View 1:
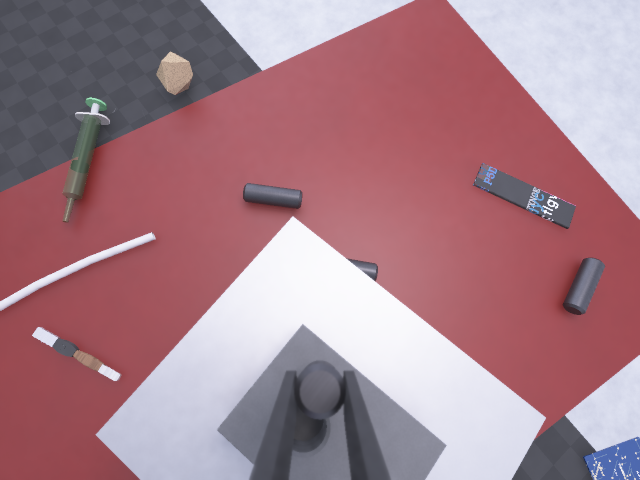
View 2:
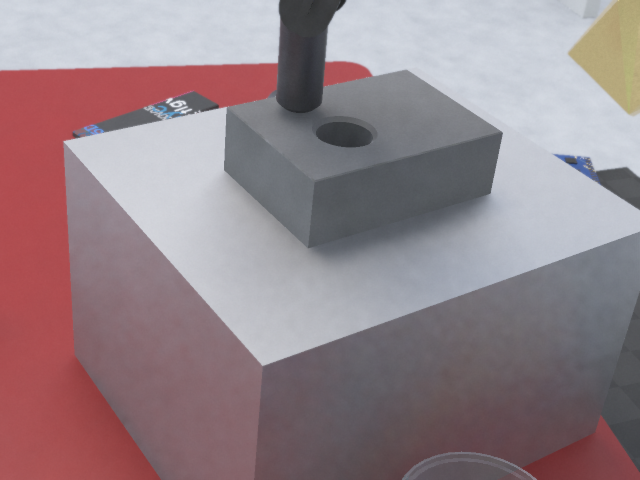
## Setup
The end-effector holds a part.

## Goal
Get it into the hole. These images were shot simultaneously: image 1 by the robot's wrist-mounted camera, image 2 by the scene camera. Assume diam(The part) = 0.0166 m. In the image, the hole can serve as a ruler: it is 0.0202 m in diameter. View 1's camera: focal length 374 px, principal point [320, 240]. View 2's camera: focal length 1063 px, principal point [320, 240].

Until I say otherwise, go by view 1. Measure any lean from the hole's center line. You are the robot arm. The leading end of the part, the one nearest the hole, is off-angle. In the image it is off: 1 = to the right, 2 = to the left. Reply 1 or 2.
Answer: 1
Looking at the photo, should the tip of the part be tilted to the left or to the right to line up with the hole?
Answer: To the left.
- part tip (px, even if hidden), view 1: [320, 379]
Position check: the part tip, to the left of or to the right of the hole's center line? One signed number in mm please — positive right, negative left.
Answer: 6.9
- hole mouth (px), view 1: [303, 427]
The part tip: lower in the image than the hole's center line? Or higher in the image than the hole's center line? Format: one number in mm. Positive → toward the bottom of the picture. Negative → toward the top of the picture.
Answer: -19.6
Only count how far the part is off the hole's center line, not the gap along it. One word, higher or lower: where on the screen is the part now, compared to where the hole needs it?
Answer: higher
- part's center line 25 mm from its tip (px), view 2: [303, 40]
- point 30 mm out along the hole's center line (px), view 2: [353, 52]
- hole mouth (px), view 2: [344, 131]
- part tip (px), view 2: [298, 104]
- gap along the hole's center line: 3.0 mm
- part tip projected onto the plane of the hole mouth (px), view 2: [298, 111]
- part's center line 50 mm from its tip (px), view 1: [320, 391]
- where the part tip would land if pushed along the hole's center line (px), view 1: [319, 379]
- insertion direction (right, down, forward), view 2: [-0.09, 0.83, 0.55]
